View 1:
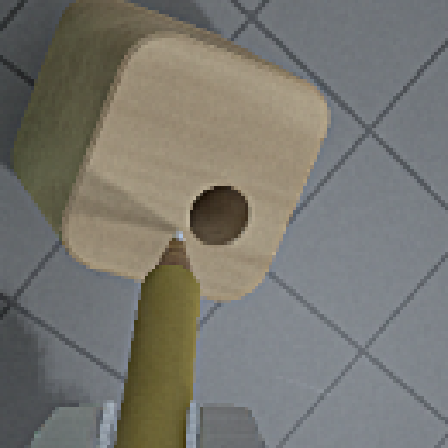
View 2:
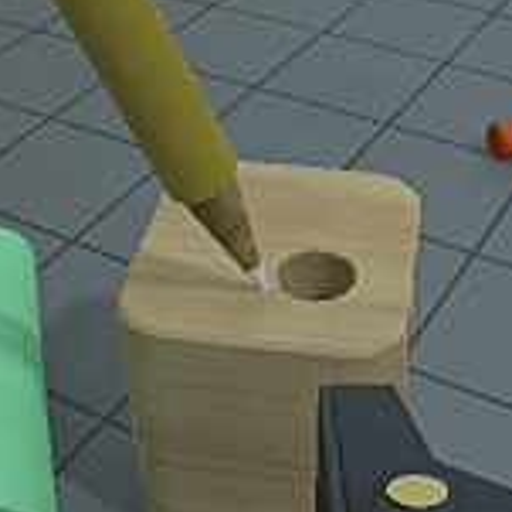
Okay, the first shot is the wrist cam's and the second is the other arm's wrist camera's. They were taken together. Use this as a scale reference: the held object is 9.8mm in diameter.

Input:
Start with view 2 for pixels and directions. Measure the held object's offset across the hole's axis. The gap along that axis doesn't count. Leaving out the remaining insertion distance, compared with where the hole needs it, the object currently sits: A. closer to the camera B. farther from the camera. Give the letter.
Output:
A
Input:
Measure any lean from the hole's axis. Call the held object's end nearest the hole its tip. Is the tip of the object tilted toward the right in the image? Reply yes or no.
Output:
yes
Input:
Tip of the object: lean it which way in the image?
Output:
Left
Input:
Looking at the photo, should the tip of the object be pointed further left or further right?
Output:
It should be pointed further left.
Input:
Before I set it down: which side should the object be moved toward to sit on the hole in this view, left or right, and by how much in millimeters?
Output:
Right, 7 millimeters
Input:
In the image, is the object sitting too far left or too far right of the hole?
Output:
Left
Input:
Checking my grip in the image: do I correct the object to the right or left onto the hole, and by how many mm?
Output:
Right, 7 mm
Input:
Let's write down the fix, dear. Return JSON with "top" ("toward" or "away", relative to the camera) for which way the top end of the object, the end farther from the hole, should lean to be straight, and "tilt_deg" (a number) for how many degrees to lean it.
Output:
{"top": "away", "tilt_deg": 10}
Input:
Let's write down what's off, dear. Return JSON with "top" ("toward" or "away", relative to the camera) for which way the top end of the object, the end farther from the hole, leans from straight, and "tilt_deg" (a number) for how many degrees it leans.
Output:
{"top": "toward", "tilt_deg": 10}
